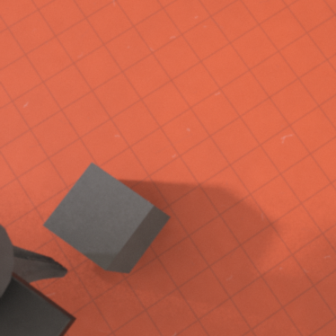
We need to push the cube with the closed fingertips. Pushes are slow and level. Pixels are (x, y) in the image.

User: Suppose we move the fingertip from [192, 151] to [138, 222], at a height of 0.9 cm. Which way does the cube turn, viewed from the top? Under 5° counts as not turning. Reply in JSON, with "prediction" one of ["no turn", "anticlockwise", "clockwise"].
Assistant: {"prediction": "clockwise"}

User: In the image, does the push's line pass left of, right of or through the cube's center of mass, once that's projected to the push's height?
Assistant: Right of it

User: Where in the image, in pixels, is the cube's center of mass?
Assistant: [111, 220]

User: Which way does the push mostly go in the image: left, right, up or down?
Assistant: down
